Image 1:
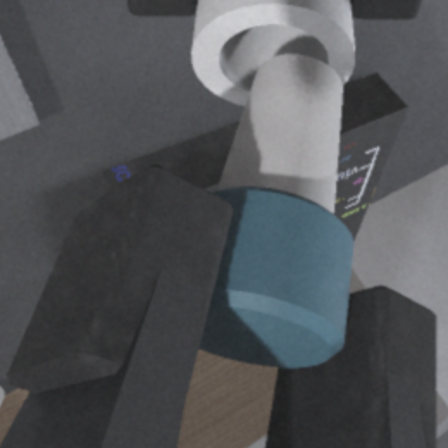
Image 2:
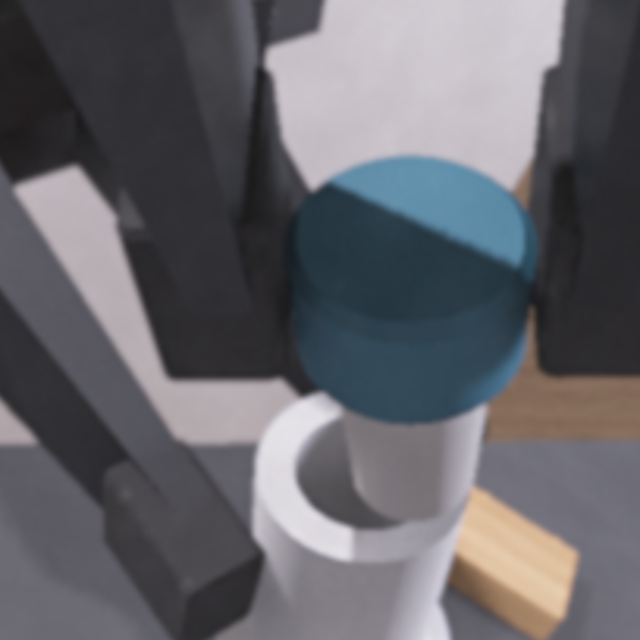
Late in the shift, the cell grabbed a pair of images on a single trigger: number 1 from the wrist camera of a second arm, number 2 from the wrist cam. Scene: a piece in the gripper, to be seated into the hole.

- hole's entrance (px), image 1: [273, 62]
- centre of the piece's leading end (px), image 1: [298, 84]
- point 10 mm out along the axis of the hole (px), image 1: [272, 130]
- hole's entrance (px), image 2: [365, 470]
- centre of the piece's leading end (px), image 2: [413, 469]
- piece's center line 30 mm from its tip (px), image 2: [410, 242]
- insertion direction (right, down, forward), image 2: [-0.16, 0.59, 0.79]
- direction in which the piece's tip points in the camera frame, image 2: [-0.01, 0.52, 0.85]
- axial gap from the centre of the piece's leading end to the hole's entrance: 1.1 mm
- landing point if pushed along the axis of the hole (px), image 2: [412, 476]
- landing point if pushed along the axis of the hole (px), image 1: [298, 77]

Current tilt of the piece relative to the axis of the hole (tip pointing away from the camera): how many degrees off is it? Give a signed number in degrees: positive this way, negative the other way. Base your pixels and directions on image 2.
6.3

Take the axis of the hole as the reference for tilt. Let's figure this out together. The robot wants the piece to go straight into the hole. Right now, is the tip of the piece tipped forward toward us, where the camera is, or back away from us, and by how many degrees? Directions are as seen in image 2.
Back away from us, 6.3 degrees.

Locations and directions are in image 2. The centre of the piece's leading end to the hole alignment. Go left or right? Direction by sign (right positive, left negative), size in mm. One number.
-4.3

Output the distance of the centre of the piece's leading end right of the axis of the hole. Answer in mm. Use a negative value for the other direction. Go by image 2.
4.3

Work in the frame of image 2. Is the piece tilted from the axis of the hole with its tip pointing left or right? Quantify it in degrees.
right, 7.6°

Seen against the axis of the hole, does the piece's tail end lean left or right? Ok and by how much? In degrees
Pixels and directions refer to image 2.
left, 7.6°

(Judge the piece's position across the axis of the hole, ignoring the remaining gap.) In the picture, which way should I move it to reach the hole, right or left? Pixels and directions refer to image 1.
left

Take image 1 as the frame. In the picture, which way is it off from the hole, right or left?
right
